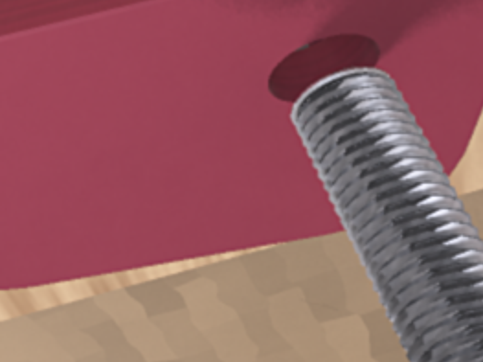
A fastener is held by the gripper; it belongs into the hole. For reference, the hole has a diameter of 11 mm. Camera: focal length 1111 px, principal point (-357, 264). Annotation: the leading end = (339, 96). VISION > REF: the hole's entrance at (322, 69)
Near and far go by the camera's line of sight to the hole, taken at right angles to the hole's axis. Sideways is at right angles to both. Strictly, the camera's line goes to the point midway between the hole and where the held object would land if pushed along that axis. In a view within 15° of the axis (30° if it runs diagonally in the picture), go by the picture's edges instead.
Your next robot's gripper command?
Tilt the fastener's back end 2° left, pivoting on its leading end. Then guide it straight in.
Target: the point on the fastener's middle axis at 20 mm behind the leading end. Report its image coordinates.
(418, 247)
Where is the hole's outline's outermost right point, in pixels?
(379, 47)
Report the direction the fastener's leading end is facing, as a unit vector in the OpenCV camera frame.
[-0.02, -0.82, 0.58]
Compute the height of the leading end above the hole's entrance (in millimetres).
4 mm
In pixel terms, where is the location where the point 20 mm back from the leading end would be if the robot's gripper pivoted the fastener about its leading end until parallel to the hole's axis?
(409, 252)
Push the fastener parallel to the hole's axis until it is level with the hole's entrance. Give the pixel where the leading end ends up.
(326, 68)
